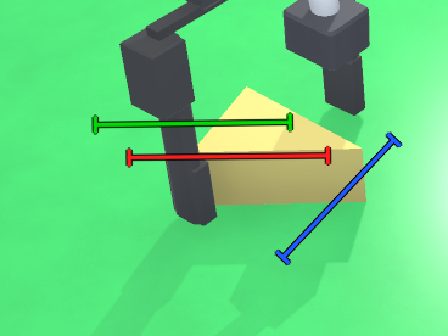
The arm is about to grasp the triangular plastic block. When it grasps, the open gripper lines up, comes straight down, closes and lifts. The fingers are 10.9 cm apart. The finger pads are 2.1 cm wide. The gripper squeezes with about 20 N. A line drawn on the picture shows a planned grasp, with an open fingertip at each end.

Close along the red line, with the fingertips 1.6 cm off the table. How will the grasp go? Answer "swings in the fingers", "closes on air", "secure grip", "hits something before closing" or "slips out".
hits something before closing
